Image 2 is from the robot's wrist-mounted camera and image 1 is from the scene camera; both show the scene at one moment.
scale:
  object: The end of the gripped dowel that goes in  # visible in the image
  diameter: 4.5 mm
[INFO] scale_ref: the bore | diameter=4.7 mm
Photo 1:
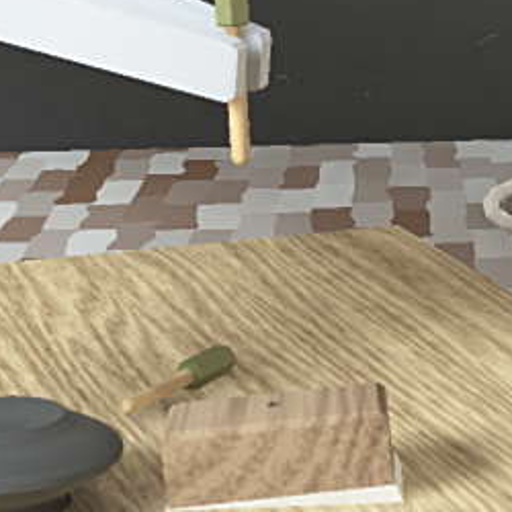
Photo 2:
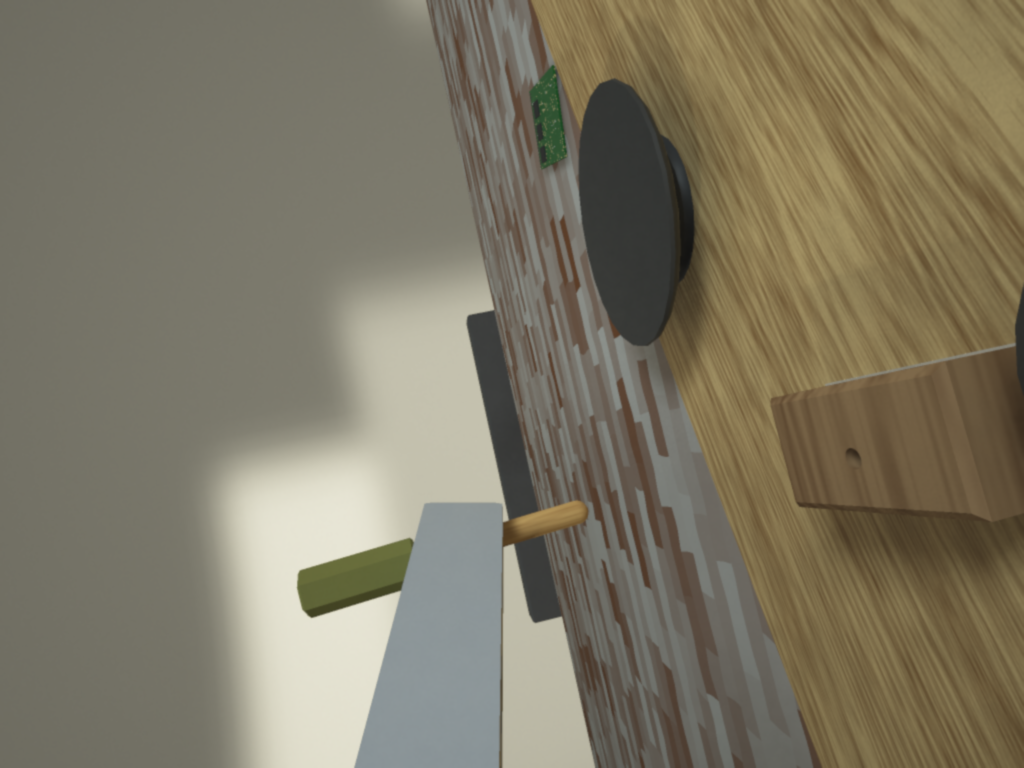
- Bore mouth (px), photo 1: [276, 404]
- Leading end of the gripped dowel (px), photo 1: [241, 165]
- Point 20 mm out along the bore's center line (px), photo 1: [268, 325]
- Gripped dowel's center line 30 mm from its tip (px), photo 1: [233, 41]
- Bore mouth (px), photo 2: [853, 458]
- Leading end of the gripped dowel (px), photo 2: [587, 509]
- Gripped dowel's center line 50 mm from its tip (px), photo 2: [332, 586]
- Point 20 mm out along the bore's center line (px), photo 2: [770, 479]
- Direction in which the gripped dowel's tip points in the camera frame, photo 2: [0.96, -0.25, 0.15]
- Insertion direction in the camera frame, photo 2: [0.96, -0.19, 0.18]
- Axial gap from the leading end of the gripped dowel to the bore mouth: 61 mm
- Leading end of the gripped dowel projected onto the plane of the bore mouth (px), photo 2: [856, 443]
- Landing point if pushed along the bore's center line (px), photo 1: [267, 408]

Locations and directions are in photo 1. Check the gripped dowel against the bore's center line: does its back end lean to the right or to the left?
Right

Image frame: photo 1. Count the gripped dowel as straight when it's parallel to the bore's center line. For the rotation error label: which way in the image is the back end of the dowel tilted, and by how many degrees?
Right, 3°

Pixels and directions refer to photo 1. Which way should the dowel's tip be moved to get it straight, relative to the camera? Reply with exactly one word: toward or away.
away

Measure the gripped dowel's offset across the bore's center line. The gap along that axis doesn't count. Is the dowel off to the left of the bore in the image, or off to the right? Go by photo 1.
It's off to the left.

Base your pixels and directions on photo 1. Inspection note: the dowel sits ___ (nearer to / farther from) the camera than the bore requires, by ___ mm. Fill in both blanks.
Nearer to, 3 mm
